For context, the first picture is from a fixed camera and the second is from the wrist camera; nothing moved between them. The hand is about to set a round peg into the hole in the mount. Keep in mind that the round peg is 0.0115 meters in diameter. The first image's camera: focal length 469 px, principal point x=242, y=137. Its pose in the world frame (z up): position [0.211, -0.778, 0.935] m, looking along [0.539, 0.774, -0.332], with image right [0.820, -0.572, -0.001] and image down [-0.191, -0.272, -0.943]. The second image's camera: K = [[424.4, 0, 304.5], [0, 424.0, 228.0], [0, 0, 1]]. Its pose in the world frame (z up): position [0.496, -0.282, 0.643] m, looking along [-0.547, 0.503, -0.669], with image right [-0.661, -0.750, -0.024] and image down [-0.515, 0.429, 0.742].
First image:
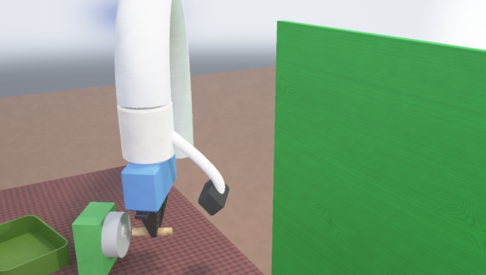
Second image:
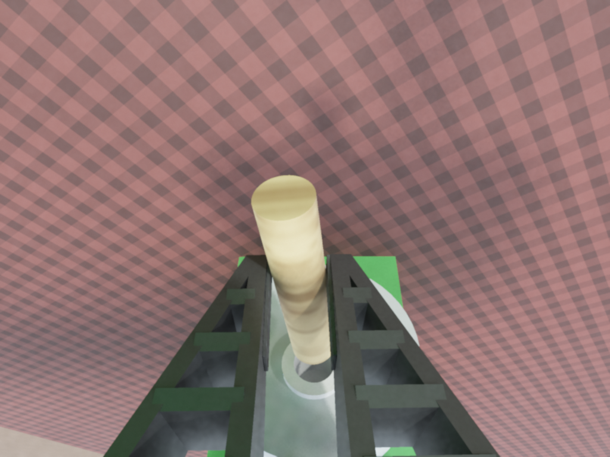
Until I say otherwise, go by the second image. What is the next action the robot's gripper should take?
Tilt the round peg's back end 4° right, pivoting on its leading end. Move the round peg 0.7 mm closer to the camera. Then guide it straight in.
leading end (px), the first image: x=132, y=231
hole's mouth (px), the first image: x=125, y=231
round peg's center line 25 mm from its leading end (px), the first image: x=150, y=231
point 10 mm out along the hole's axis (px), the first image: x=132, y=231
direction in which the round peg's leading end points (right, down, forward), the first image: [-1.00, 0.00, 0.00]
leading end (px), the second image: x=313, y=344
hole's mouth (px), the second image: x=314, y=362
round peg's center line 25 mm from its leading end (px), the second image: x=303, y=293
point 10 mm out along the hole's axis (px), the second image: x=313, y=346
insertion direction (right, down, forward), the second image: [0.04, 0.67, 0.74]
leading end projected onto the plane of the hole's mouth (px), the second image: x=314, y=360
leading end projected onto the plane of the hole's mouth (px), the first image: x=125, y=231
